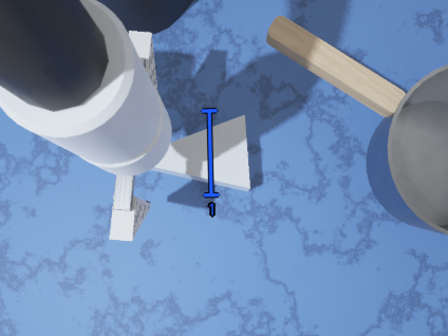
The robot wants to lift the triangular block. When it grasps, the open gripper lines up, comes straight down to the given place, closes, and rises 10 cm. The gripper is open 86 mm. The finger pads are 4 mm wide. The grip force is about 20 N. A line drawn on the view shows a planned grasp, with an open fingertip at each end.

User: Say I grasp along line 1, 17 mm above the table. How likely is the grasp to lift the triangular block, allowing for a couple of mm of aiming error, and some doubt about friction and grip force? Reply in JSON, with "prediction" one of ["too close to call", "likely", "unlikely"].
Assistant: {"prediction": "likely"}
